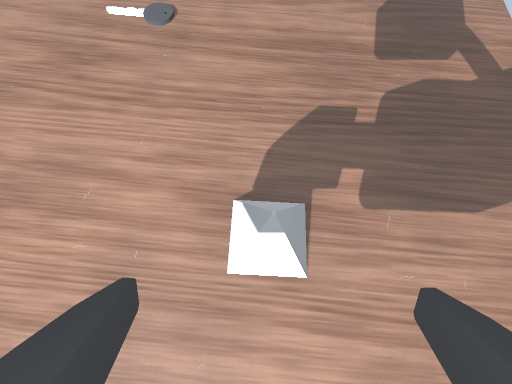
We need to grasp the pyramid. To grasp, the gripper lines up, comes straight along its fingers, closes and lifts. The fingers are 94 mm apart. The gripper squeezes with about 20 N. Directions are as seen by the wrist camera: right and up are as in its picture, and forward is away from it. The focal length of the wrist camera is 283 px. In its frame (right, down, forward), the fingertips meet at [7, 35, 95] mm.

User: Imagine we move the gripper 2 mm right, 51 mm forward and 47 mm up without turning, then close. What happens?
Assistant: The fingers miss it, and close on air.

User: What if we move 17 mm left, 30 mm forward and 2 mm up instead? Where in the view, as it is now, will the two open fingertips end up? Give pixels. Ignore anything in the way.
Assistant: [126, 264] and [339, 271]

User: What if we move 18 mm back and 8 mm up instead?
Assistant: [110, 283] and [453, 294]
